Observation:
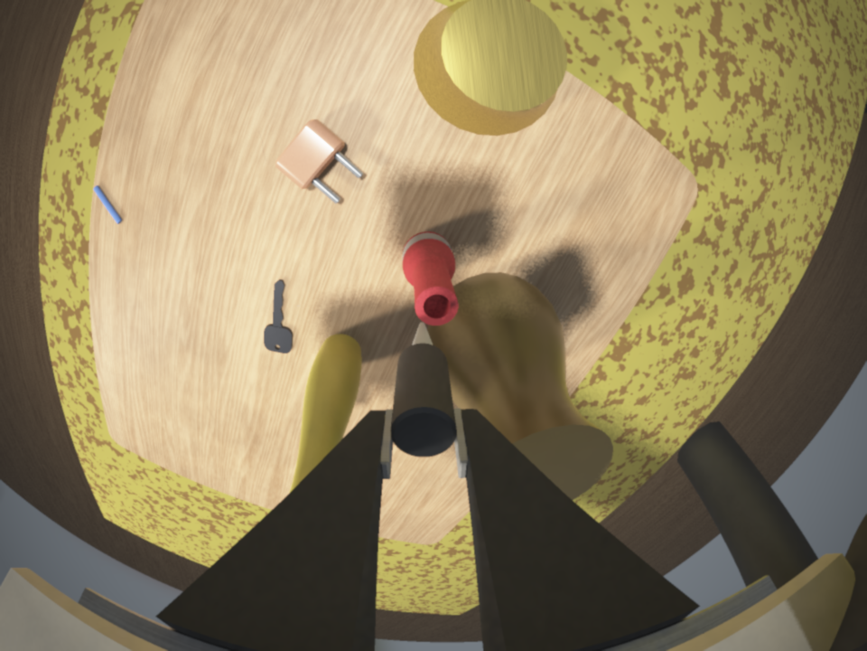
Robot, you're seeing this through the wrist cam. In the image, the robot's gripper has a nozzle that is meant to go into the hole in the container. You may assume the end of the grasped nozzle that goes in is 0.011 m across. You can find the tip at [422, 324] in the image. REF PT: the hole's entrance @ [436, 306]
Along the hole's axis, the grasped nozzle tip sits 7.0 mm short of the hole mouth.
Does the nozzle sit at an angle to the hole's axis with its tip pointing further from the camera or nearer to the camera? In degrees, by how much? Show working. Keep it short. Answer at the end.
If it were straight, the nozzle would be seen about 29° from end-on
It's seen about 23° from end-on
Its back end leans 29 - 23 = 6° nearer to the camera, so its tip points further from the camera
=> 6° further
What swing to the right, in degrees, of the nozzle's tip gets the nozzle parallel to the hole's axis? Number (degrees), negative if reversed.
-2
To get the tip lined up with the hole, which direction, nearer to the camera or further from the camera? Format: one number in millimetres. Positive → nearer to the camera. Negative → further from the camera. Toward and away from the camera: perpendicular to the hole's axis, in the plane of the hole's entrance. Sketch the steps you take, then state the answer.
Tip at [422, 324], hole at [436, 306]
Gap along the axis ≈ 7.0 mm
Pushed straight in, it lands at [421, 316]
Its miss has a component of 7.8 px further from the camera
Scale that way ≈ 2.08 px/mm
Offset = 7.8 / 2.08 = 3.8 mm
=> 3.8
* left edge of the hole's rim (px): [423, 308]
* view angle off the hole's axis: 27°
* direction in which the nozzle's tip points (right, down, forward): [-0.04, -0.37, 0.93]
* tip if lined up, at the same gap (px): [438, 314]
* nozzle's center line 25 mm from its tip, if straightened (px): [425, 358]
